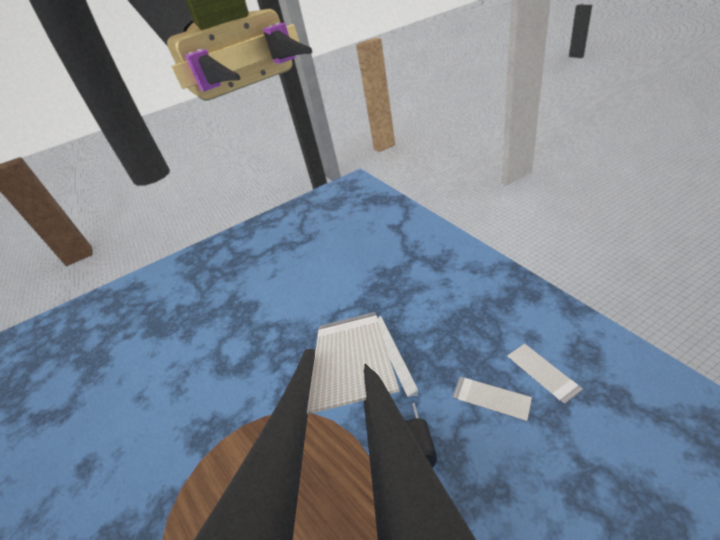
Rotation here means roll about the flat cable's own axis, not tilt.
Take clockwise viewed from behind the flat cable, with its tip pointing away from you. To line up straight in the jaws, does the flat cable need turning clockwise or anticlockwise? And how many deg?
Clockwise, 15°
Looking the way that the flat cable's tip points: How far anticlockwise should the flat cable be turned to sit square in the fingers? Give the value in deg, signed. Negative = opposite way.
-15
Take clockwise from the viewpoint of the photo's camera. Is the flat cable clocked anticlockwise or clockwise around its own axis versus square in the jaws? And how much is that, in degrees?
Anticlockwise, 15°
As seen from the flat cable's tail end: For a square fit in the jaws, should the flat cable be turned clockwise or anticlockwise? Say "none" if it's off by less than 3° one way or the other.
Clockwise
